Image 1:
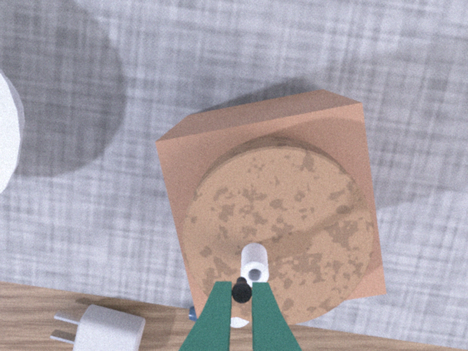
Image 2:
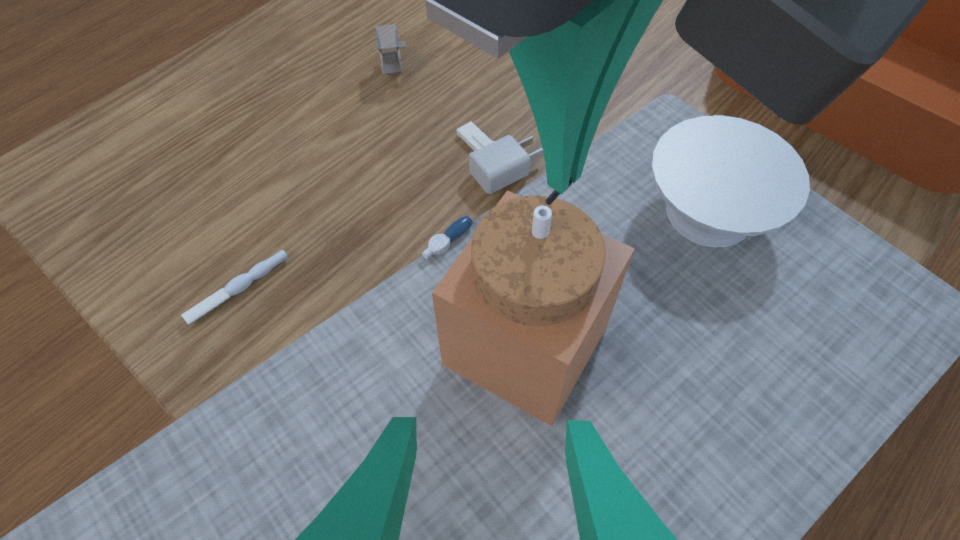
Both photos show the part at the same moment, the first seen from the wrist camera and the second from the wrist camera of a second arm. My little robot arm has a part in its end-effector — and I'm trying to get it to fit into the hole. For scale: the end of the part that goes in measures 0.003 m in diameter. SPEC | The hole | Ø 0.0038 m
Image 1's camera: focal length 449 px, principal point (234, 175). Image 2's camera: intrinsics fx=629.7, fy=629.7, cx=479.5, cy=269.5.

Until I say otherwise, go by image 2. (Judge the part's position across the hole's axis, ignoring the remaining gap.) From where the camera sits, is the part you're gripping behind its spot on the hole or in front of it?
Behind

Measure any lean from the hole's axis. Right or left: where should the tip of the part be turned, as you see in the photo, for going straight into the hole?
right

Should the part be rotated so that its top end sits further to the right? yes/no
no

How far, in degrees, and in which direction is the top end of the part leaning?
17° to the right

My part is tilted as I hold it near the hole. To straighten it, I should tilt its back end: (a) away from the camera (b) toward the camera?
a

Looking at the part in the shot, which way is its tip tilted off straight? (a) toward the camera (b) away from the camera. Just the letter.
b

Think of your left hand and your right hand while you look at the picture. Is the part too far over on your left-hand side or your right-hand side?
It's too far over on the right-hand side.

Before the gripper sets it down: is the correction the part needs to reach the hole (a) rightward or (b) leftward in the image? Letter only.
b
